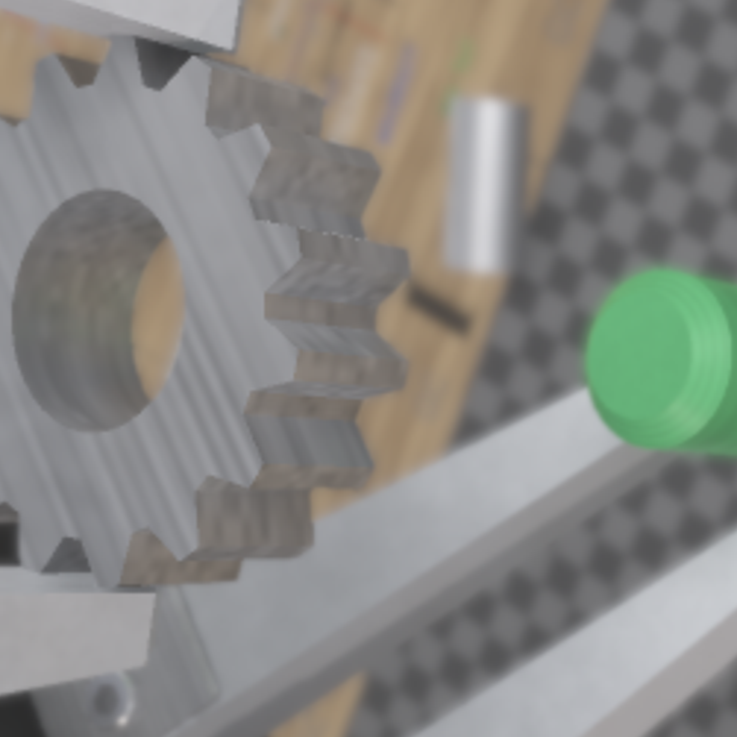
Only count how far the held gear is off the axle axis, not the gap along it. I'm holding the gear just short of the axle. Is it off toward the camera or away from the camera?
It's off away from the camera.

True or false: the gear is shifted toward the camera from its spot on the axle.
False

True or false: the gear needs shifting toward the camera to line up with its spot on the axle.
True

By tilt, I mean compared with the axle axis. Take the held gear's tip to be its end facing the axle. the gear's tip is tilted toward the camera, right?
no

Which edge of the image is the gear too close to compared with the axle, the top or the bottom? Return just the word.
bottom

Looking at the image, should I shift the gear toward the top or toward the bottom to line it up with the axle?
Shift it toward the top of the image.
